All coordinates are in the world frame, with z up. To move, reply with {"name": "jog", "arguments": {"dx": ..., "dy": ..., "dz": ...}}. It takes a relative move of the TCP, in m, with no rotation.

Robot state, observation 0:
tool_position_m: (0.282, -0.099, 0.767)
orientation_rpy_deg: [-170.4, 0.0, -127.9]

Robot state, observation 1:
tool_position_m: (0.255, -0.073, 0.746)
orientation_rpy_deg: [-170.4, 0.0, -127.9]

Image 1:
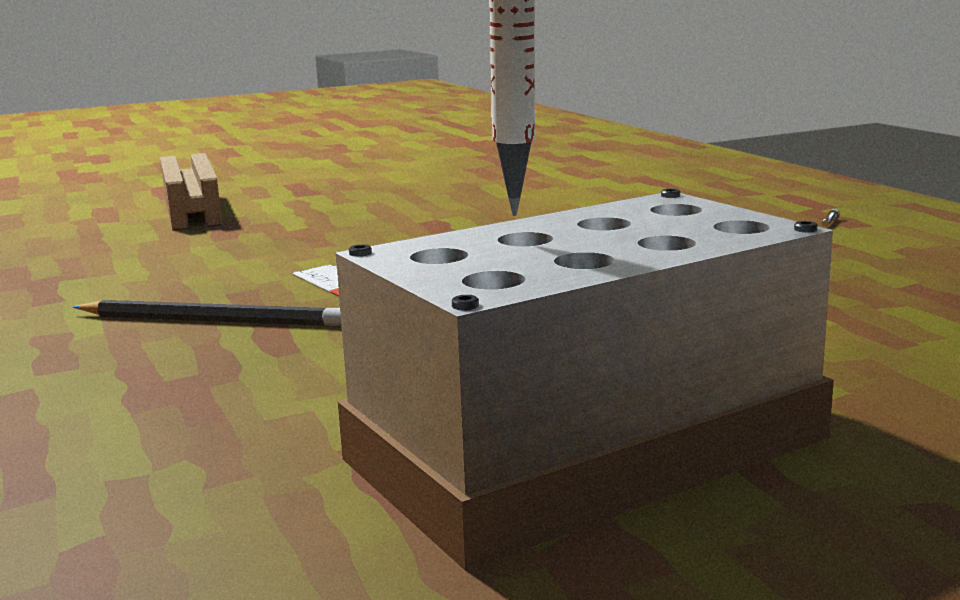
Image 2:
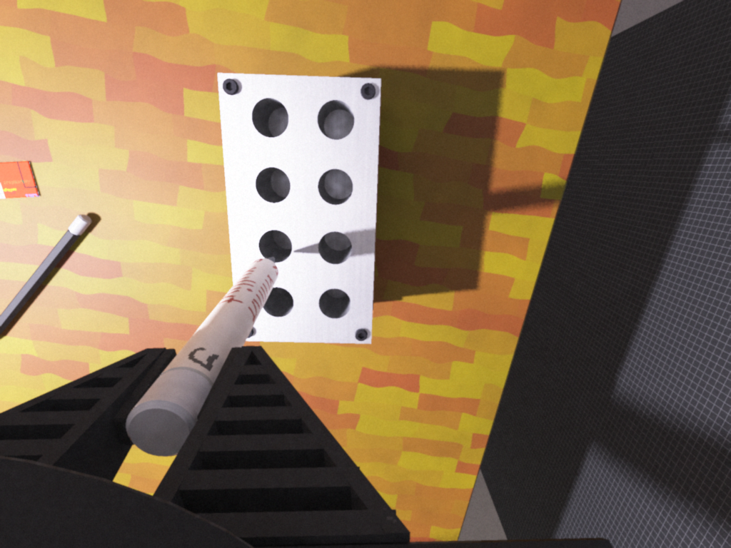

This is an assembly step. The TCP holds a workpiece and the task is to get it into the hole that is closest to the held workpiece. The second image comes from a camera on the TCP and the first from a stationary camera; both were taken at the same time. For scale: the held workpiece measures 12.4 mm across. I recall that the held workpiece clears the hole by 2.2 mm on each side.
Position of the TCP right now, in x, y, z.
(0.255, -0.073, 0.746)
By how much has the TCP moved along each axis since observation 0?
(-0.027, 0.026, -0.021)
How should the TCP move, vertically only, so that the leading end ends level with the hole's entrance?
{"name": "jog", "arguments": {"dx": 0.000, "dy": 0.000, "dz": -0.008}}
